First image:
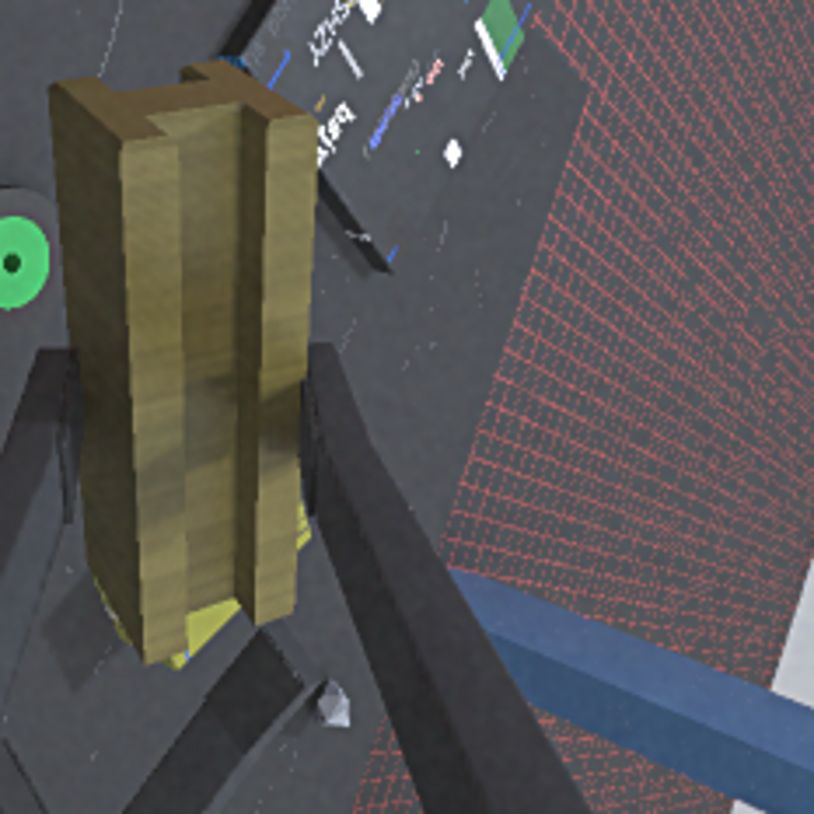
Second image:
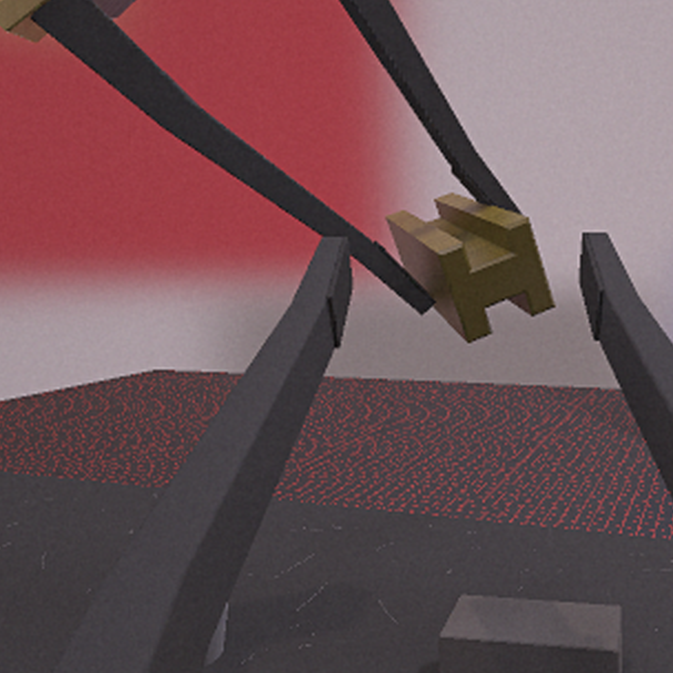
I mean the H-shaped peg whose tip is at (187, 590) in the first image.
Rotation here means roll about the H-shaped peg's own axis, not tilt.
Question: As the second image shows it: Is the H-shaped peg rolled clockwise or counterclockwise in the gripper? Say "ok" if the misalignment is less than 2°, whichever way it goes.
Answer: Clockwise
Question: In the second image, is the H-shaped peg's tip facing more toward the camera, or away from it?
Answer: Toward
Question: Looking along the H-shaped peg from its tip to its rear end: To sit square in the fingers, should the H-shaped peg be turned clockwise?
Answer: No
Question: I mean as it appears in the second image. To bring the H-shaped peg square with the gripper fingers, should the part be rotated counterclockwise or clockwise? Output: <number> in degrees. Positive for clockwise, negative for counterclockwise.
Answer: -24
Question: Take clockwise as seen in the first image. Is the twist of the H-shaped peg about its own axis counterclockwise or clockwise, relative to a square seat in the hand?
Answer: Counterclockwise
